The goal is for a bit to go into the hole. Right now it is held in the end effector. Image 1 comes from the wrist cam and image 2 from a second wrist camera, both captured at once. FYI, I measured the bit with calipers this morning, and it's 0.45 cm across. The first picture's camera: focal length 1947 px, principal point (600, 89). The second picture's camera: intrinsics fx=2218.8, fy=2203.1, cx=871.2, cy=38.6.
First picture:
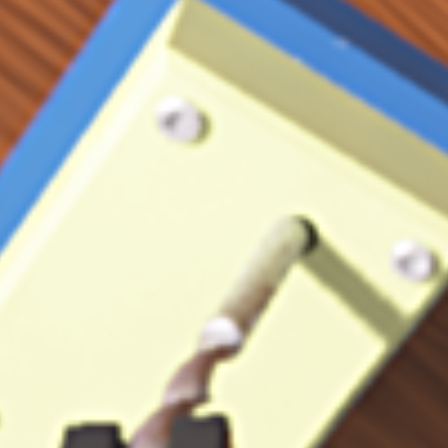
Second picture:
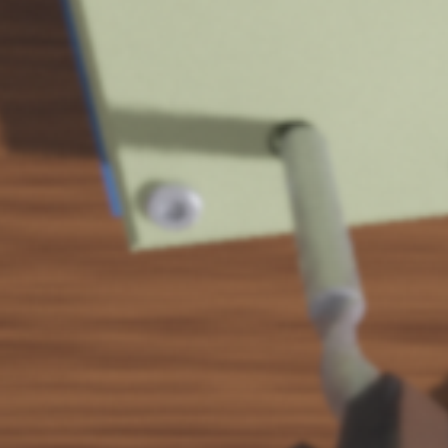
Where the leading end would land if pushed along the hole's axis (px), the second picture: (303, 142)
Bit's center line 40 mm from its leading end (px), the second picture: (351, 387)

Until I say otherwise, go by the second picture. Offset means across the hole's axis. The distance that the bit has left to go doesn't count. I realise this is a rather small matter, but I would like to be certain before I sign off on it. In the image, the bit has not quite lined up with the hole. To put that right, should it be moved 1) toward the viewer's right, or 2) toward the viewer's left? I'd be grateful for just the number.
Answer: 2
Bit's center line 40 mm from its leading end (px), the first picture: (188, 392)
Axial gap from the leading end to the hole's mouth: 0.5 mm

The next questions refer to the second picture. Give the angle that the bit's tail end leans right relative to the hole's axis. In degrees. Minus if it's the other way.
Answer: 10

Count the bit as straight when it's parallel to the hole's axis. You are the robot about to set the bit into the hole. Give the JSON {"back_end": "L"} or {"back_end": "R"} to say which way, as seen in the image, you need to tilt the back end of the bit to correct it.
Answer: {"back_end": "L"}
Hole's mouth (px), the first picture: (295, 235)
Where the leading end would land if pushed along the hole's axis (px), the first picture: (290, 231)
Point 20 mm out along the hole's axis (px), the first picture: (277, 330)
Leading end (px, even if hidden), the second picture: (303, 144)
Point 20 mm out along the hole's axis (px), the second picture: (273, 253)
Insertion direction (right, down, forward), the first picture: [-0.05, -0.41, 0.91]
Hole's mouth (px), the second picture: (294, 142)
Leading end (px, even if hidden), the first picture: (289, 233)
